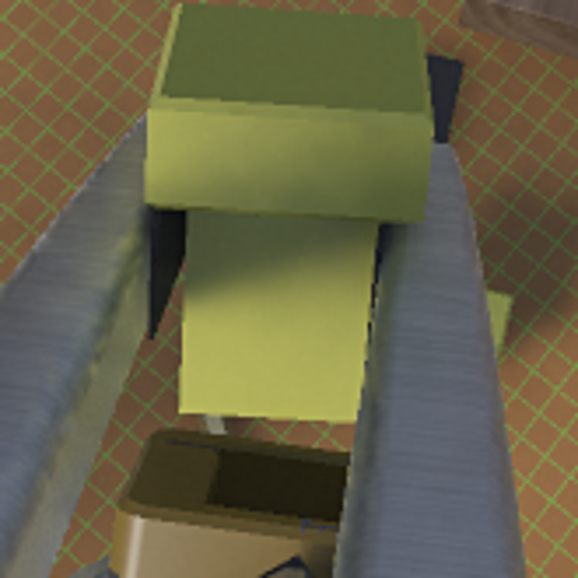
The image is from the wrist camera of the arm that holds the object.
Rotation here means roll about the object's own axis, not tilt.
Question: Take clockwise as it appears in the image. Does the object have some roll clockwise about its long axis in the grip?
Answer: No
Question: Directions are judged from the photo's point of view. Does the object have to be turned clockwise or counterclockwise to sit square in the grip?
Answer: Clockwise
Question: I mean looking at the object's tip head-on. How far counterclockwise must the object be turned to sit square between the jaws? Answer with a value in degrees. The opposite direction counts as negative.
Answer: 6
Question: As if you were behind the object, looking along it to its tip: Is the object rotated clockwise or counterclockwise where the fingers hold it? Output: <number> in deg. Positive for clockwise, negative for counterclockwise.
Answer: -6
